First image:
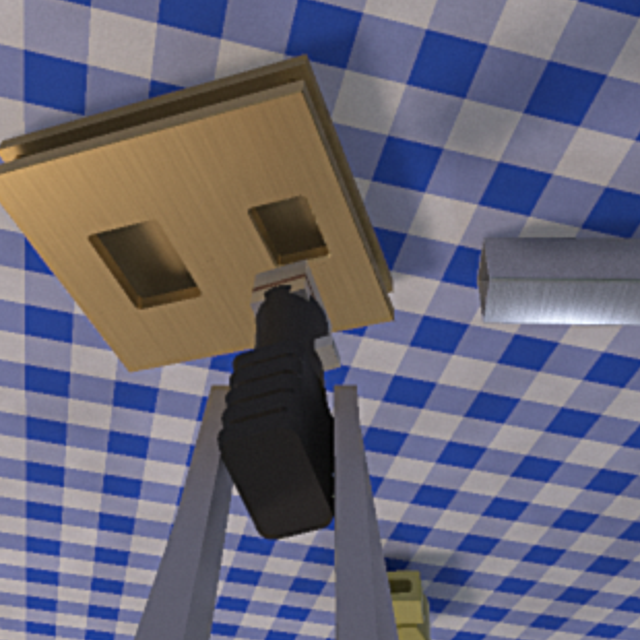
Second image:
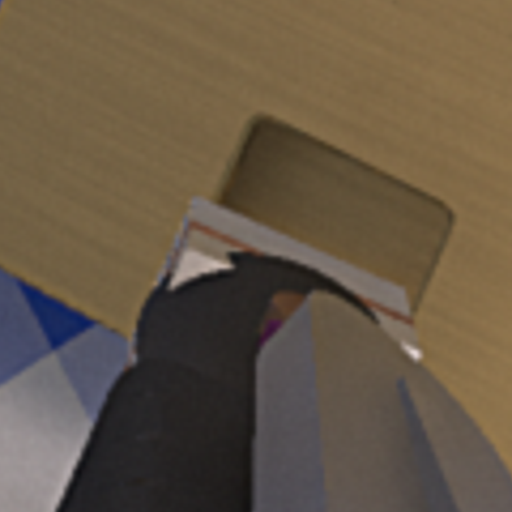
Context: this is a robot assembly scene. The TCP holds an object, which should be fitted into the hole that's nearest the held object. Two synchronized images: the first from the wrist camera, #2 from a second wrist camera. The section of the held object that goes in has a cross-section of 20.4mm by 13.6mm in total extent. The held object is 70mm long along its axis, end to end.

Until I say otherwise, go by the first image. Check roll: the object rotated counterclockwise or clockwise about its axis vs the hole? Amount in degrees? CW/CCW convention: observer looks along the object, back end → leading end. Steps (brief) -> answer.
Across its leading end, its midline runs from [270, 305] to [318, 291]
Matched to the hole, that would run from [270, 305] to [318, 291]
So it's rolled about 0°
Answer: 0 degrees
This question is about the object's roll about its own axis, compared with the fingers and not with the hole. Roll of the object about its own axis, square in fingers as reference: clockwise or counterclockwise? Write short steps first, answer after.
Across its leading end, its midline runs from [270, 305] to [318, 291]
Square in the fingers, that would run from [269, 298] to [319, 298]
So it's rolled about 18° counterclockwise
Answer: counterclockwise
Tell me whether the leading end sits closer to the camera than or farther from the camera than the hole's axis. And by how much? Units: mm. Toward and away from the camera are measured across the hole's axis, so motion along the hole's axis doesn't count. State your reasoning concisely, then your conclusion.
Leading end at [294, 298], hole at [290, 233]
Gap along the axis ≈ 28.7 mm
Pushed straight in, it lands at [301, 226]
Its miss has a component of 8.0 px closer to the camera
Scale that way ≈ 2.65 px/mm
Offset = 8.0 / 2.65 = 3.0 mm
Answer: closer, 3.0 mm
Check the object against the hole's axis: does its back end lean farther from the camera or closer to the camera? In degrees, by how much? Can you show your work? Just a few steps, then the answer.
Leading end at [294, 298]
50 mm back along its center line: [283, 418]
If it were straight, that would be at [279, 466]
The difference has a component of 39.6 px closer to the camera
At about 2.79 px/mm, that's 39.6 / 2.79 = 14.2 mm
Its back end leans asin(14.2 / 50) = 16° that way, so its leading end points farther from the camera
Answer: closer, 16 degrees
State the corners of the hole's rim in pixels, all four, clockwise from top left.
[248, 209], [303, 196], [330, 256], [277, 267]
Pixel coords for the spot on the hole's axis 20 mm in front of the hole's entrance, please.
[285, 282]
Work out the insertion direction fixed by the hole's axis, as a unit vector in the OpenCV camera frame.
[0.03, -0.68, 0.74]
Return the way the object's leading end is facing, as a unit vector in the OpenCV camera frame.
[0.01, -0.44, 0.90]
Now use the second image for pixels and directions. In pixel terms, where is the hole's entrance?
[320, 235]
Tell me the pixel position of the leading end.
[268, 308]
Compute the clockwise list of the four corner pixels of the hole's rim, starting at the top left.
[255, 115], [452, 213], [387, 361], [191, 257]
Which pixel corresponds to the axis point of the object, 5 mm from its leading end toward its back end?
[268, 328]
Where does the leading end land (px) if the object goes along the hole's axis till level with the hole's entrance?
[318, 276]
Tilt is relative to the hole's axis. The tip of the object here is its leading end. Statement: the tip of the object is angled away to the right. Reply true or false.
false
